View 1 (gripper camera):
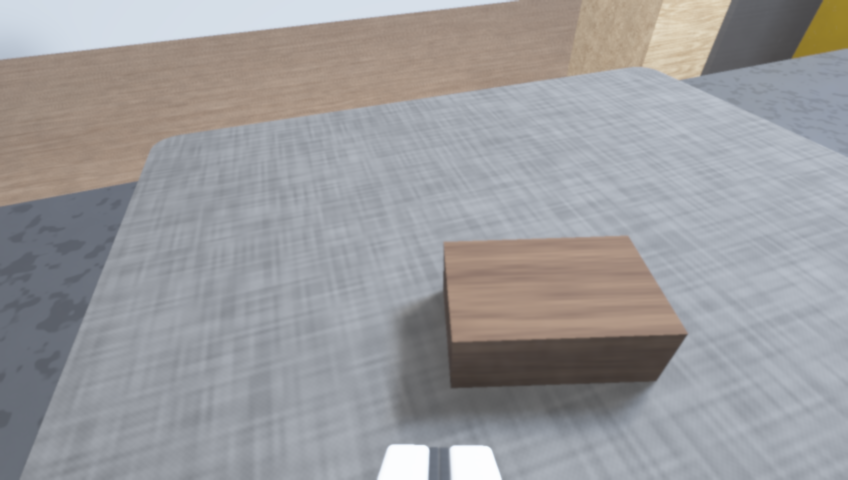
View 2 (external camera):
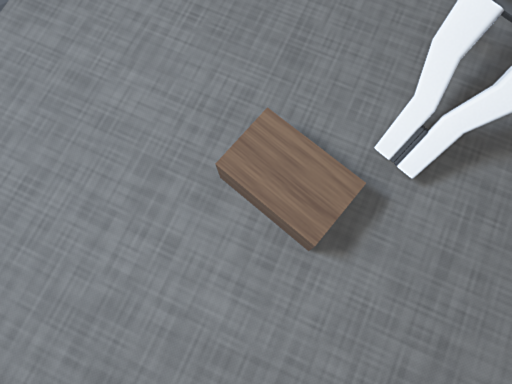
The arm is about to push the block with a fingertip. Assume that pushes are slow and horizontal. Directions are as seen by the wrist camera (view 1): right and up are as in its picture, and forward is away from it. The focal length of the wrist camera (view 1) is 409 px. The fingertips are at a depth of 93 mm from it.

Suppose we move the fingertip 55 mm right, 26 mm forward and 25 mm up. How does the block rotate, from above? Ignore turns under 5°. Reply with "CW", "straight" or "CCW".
CCW

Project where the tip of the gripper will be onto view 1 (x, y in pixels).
(625, 339)
